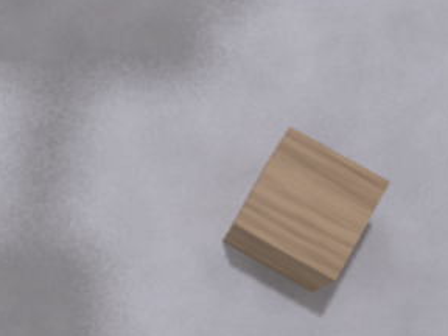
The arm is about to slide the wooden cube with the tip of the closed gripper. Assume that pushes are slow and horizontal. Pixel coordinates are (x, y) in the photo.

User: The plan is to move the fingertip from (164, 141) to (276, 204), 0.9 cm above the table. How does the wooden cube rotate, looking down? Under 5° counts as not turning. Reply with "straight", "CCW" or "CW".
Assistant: straight
